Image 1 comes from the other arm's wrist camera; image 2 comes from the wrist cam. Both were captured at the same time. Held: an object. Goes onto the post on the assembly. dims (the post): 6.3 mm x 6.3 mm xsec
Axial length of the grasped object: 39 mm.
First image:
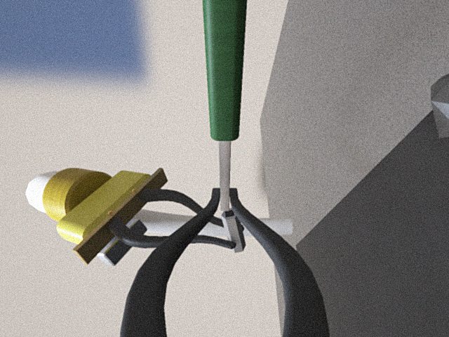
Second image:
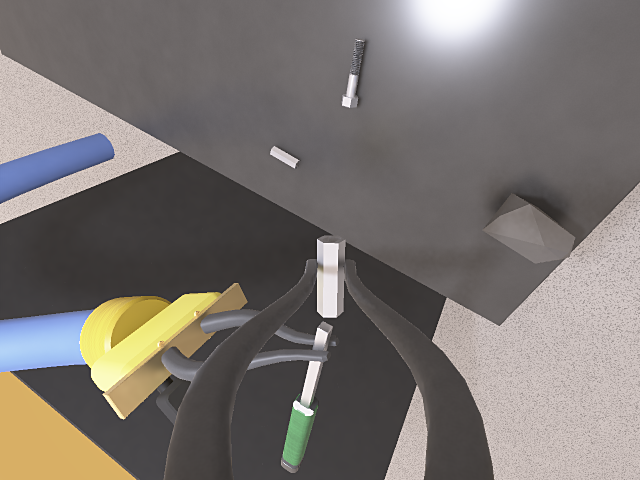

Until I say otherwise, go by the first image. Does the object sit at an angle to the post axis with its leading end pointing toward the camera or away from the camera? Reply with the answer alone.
away
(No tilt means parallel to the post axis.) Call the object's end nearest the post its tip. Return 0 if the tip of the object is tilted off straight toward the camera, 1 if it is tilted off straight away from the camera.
1
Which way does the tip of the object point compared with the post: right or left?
Left
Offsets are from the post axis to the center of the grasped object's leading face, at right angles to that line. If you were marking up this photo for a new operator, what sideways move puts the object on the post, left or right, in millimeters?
Left, 4 mm
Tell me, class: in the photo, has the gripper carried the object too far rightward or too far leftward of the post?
It has carried it too far rightward.
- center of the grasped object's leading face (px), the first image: (229, 213)
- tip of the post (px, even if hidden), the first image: (224, 207)
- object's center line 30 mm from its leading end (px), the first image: (236, 239)
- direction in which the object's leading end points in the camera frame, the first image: [-0.19, -0.81, -0.56]
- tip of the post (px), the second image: (325, 327)
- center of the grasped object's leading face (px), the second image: (330, 311)
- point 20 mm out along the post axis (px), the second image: (332, 299)
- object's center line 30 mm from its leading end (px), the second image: (330, 256)
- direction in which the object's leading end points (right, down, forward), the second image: [-0.01, 0.95, 0.32]
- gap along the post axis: 8 mm
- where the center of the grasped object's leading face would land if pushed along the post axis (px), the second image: (327, 322)
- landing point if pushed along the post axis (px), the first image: (229, 208)
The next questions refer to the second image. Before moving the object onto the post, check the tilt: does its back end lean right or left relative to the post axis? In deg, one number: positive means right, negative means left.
-12
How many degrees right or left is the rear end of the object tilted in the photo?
12° left.
